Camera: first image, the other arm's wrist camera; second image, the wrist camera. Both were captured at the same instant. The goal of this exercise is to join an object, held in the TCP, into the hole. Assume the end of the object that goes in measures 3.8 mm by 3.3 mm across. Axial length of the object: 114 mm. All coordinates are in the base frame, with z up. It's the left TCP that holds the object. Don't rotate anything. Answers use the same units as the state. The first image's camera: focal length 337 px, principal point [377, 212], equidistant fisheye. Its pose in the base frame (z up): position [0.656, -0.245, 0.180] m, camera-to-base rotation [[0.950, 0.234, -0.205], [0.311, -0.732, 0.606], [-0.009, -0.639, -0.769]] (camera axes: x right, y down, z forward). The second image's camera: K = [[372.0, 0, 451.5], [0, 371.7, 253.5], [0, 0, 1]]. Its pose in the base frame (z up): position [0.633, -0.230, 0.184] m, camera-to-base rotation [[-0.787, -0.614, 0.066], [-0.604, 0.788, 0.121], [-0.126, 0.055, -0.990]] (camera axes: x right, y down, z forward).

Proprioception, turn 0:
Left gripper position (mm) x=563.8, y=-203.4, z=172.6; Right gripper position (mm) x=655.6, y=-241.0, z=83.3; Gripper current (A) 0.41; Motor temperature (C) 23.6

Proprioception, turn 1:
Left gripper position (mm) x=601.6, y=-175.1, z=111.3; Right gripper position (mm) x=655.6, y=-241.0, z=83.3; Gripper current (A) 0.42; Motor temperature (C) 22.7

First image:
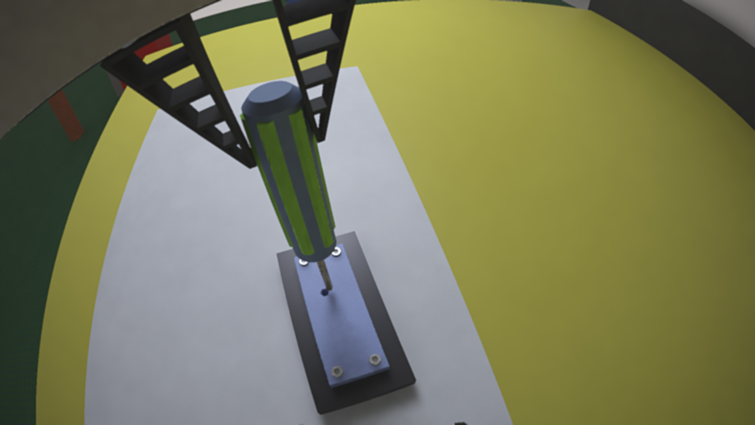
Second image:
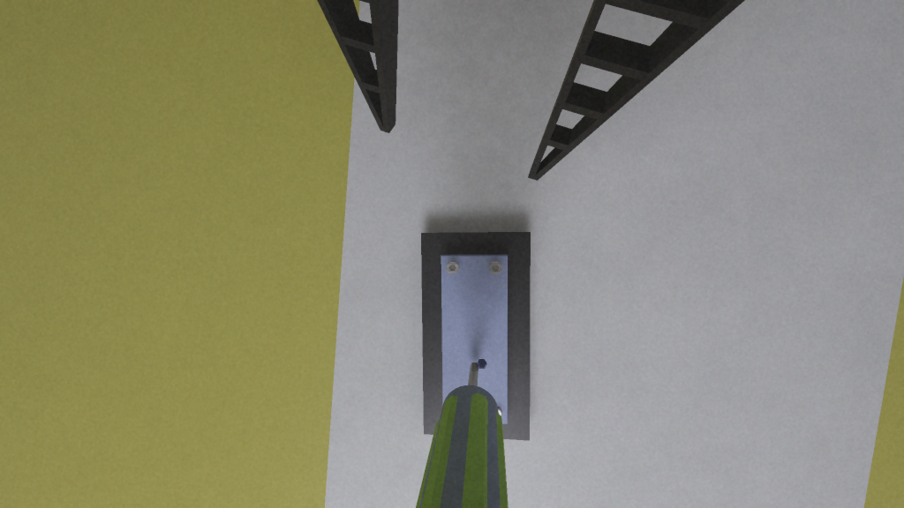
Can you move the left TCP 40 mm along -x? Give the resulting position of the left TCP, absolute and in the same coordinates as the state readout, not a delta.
x=561.6, y=-175.1, z=111.3
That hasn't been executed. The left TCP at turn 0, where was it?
x=563.8, y=-203.4, z=172.6
